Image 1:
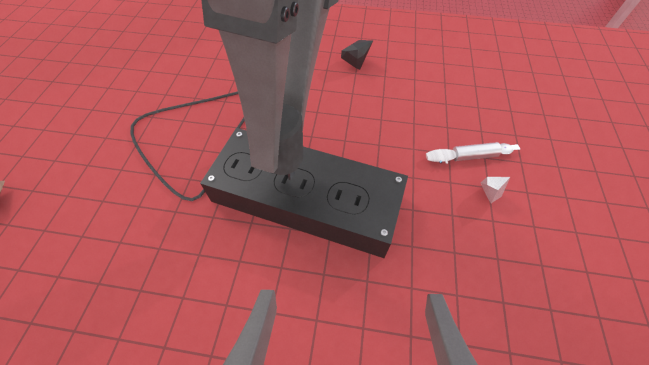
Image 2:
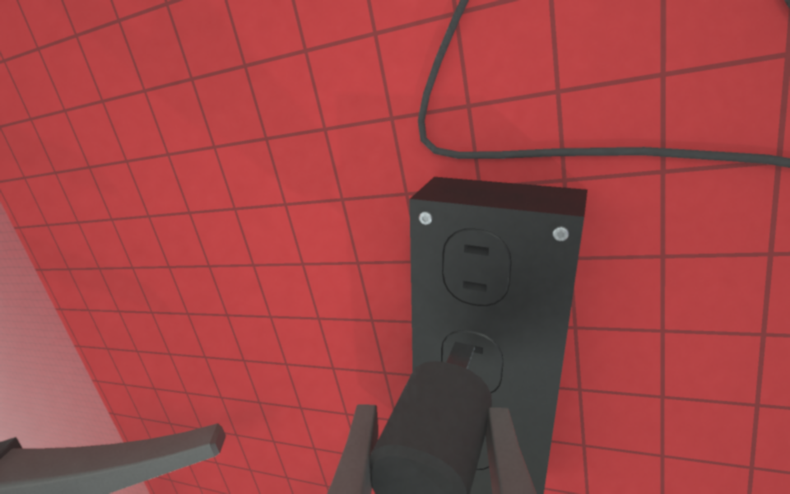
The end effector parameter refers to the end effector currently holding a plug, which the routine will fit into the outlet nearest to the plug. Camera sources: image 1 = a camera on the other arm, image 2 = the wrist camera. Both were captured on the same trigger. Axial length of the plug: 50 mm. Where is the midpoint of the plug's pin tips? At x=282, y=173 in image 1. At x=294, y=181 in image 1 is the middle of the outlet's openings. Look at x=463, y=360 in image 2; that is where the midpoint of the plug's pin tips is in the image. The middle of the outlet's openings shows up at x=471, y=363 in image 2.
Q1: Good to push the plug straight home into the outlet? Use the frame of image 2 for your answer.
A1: No. Turn the plug 3° anticlockwise, as seen from its rear end. Shift the plug 2.7 mm to the right and 6.4 mm away from the viewer. Then slide it straight in.

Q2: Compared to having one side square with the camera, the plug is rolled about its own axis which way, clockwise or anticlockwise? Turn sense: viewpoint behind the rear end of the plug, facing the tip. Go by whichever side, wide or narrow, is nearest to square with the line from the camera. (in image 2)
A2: anticlockwise

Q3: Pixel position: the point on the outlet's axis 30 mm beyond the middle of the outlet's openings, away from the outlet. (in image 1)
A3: x=290, y=153

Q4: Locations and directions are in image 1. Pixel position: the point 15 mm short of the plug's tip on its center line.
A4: x=281, y=159

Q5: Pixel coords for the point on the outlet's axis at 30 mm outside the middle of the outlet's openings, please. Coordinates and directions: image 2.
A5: x=446, y=426

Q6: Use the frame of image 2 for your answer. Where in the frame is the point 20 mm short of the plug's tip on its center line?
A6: x=447, y=403

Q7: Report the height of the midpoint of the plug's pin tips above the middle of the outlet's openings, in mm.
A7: 7.6 mm

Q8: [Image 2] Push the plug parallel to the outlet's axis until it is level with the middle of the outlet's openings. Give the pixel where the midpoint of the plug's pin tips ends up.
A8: x=469, y=346

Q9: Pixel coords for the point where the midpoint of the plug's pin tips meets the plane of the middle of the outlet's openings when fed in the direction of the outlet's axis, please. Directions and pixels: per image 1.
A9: x=283, y=179

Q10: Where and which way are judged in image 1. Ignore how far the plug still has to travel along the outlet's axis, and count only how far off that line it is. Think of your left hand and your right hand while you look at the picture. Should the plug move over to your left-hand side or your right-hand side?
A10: It should move over to the right-hand side.

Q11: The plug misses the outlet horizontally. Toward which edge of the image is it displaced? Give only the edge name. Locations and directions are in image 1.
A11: left
